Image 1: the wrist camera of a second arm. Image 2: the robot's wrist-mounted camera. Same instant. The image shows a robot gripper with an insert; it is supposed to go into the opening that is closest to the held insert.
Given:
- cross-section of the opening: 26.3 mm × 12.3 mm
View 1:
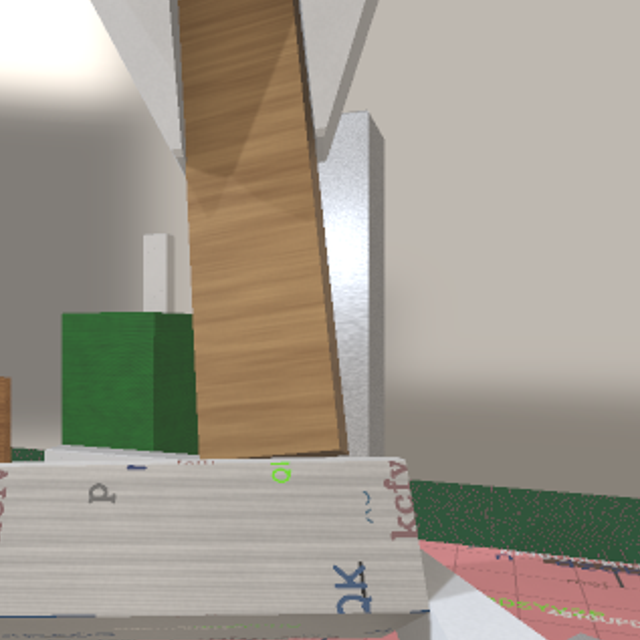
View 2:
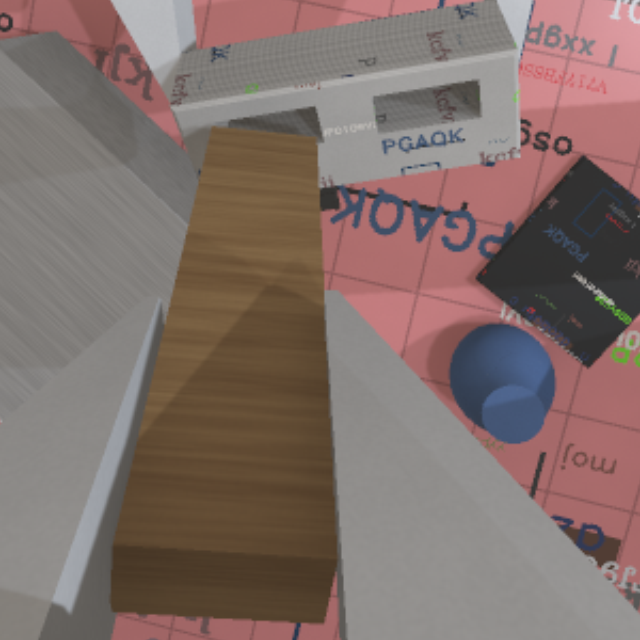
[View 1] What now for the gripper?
Tilt the insert's tail end 13.5° away from the camera, pivoting on its leading end. Twist it 18.5° counterclockwise, as seen from its tail end. Shift the insert 1.9 mm left and 2.3 mm toward the camera. Then push it straight in.
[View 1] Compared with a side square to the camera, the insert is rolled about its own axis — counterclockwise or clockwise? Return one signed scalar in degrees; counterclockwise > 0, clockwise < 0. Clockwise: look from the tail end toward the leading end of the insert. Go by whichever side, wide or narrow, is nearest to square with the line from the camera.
-13.1
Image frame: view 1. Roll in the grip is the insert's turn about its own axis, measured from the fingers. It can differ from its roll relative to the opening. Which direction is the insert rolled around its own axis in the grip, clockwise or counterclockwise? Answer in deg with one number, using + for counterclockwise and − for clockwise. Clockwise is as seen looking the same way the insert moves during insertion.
-8.7
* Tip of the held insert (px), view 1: [275, 458]
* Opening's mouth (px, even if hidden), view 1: [266, 479]
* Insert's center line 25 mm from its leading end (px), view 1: [265, 330]
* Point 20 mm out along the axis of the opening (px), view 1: [260, 379]
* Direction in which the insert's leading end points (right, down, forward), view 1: [0.05, 0.96, -0.29]
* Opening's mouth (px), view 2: [268, 132]
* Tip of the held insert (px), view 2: [262, 152]
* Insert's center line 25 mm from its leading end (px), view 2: [257, 209]
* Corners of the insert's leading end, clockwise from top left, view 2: [212, 125], [316, 137], [310, 178], [208, 168]
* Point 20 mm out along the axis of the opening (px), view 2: [266, 190]
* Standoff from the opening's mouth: 4.6 mm
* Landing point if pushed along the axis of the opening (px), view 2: [262, 140]
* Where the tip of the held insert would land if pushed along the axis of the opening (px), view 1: [276, 482]
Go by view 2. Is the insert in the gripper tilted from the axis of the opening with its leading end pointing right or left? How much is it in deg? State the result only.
Right, 1.3°
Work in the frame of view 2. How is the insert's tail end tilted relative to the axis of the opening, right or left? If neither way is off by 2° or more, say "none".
none
